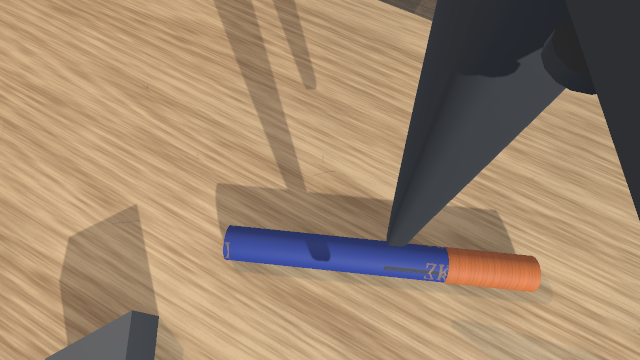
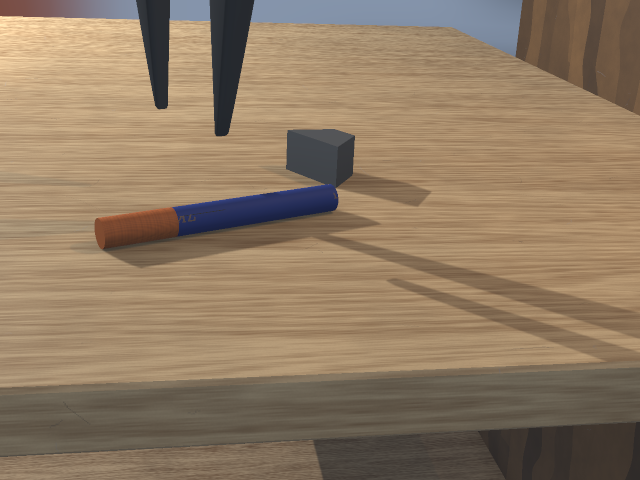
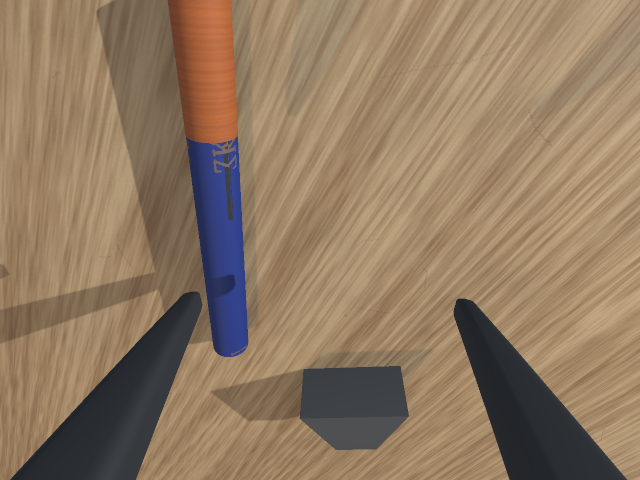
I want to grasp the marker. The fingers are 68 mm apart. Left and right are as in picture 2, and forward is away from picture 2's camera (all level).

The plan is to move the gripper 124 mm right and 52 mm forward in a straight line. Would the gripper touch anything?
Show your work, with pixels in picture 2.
Path of the gripper's tip: [189, 121] to [400, 110]
Height above the table: 51 mm to 51 mm
Nothing is in the way.
Answer: No
